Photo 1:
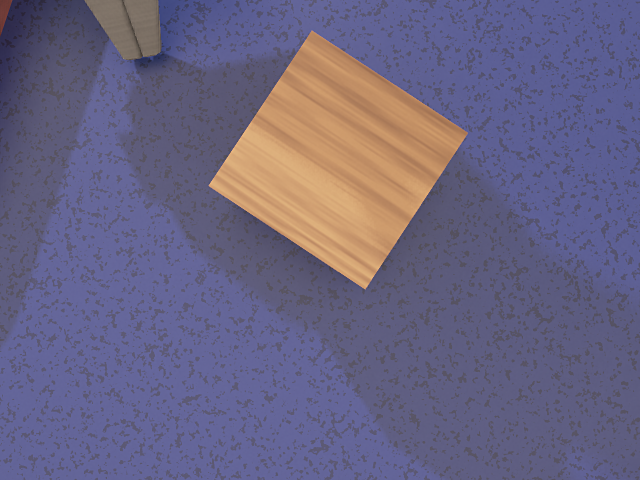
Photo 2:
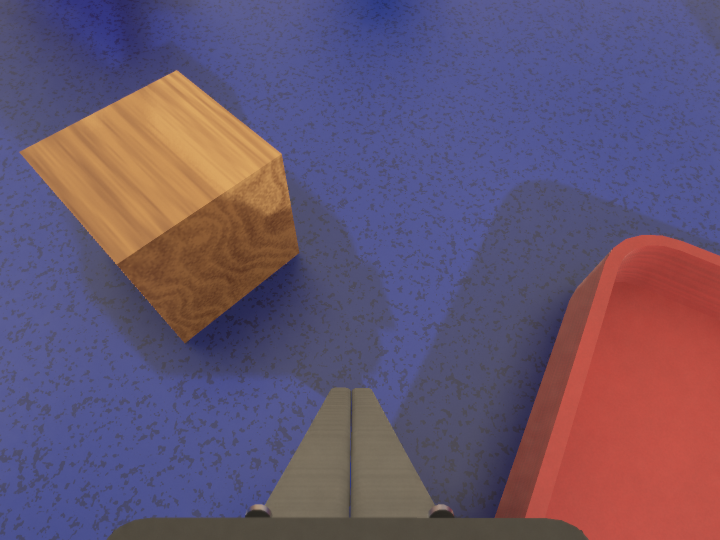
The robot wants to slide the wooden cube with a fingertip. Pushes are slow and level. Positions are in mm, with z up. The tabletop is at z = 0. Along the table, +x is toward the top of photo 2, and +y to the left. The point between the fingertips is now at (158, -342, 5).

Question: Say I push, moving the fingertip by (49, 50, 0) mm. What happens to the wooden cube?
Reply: It slides along with almost no turn.
